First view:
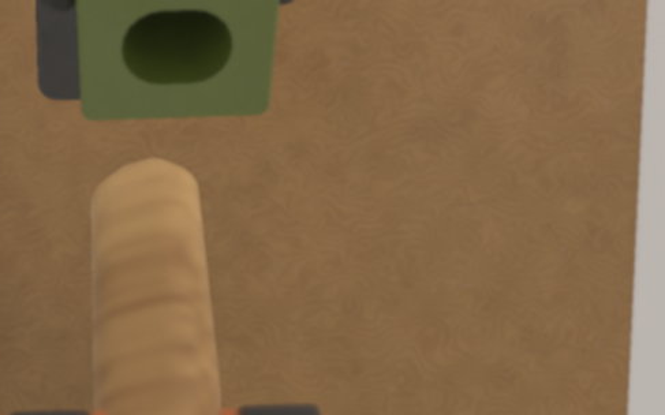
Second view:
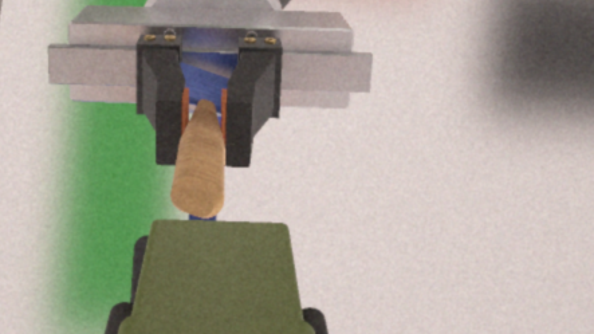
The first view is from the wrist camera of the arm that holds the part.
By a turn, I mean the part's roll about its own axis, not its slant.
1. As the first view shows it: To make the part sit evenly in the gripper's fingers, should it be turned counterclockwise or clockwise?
Clockwise

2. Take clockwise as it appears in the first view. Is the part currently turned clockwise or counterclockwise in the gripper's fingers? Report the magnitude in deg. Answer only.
Counterclockwise, 17.8 degrees

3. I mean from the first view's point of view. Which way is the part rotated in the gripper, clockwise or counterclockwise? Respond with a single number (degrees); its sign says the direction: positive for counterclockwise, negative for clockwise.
17.8

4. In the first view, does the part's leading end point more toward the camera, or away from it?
Away

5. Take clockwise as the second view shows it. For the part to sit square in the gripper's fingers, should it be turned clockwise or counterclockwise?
Counterclockwise

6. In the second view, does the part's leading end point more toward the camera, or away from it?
Toward
